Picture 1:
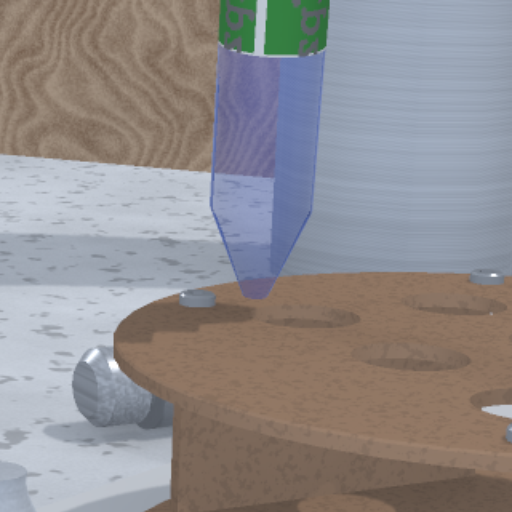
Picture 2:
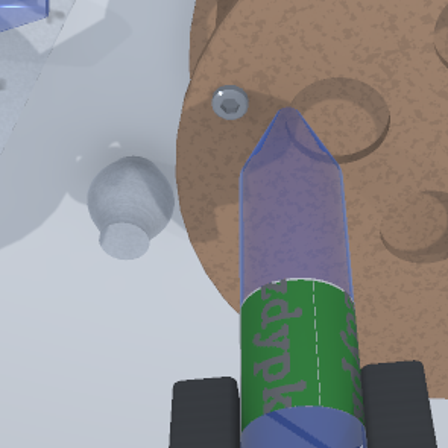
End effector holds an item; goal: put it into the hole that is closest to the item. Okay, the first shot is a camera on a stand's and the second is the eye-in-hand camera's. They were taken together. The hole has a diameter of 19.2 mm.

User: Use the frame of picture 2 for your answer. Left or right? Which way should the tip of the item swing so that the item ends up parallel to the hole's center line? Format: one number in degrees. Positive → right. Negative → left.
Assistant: 1.2
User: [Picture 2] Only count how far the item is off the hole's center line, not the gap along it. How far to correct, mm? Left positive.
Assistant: -9.0 mm
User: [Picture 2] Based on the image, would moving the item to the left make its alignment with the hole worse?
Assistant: Yes
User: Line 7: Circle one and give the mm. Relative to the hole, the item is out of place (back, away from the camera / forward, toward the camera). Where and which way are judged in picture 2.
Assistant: Forward, toward the camera, 3.4 mm
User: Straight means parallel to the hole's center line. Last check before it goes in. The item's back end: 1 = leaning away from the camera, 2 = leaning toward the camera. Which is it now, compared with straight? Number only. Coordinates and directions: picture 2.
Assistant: 1
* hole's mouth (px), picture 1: (305, 316)
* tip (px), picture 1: (255, 294)
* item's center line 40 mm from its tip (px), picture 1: (270, 65)
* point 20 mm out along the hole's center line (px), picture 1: (312, 199)
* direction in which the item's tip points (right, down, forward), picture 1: [-0.04, 0.87, 0.49]
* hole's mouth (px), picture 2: (338, 121)
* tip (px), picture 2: (288, 116)
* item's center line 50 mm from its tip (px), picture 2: (299, 348)
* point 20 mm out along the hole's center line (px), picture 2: (342, 189)
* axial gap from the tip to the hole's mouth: 2.6 mm
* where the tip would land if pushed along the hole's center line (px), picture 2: (288, 108)
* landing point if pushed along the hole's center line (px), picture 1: (254, 309)
